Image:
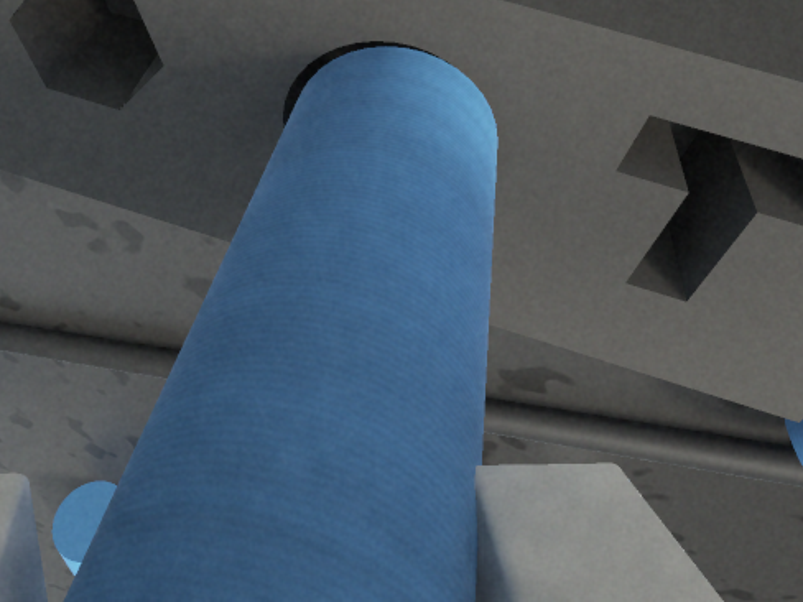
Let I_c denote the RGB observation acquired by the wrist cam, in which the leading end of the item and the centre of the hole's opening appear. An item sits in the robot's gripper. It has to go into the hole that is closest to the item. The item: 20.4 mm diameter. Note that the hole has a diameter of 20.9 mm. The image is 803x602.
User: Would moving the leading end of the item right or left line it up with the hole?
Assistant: Left
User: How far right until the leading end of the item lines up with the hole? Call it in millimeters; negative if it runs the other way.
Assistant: -1.0
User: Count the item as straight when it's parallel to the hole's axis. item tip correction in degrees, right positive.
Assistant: -2
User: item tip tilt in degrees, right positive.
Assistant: 2
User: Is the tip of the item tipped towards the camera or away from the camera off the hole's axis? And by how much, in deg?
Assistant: 4° away
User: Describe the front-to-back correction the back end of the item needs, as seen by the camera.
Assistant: Leaning away from the camera
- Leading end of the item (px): (391, 137)
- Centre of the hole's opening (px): (382, 130)
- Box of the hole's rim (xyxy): [283, 41, 489, 208]
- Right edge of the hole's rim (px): (486, 151)
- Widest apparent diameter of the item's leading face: 205 px
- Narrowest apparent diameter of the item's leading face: 168 px
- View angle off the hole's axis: 37°
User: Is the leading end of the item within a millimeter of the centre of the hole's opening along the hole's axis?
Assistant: Yes
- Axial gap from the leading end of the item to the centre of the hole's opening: 0.9 mm
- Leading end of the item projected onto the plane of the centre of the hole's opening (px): (392, 132)
